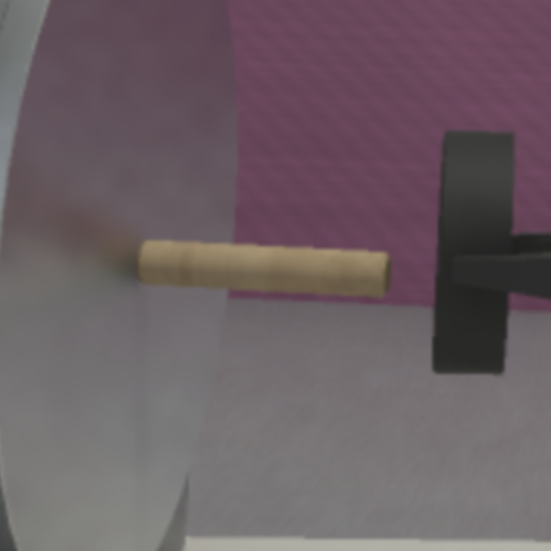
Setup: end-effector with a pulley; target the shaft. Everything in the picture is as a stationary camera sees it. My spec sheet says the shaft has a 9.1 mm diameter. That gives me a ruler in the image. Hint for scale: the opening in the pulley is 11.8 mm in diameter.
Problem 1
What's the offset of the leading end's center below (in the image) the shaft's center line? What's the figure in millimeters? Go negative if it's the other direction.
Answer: -5.5

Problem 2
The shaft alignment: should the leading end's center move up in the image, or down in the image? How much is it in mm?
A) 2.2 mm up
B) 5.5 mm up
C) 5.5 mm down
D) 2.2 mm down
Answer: C

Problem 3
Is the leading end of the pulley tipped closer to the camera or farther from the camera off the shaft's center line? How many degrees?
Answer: 9° closer

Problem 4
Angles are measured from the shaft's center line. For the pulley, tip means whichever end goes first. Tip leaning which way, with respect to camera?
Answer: Toward the camera.

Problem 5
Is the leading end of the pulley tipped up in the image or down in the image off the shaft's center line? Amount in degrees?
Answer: 1° down

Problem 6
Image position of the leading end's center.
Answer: [437, 250]

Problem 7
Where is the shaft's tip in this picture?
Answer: [387, 274]

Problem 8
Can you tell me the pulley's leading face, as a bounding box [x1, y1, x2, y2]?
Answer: [431, 130, 443, 373]

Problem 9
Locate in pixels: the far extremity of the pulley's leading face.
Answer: [438, 251]

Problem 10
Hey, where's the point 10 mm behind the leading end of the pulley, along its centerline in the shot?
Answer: [486, 251]

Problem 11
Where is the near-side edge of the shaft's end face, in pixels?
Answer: [384, 274]

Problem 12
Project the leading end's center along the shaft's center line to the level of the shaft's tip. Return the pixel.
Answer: [389, 247]

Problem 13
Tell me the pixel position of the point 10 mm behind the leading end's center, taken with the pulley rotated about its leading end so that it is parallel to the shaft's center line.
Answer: [485, 252]
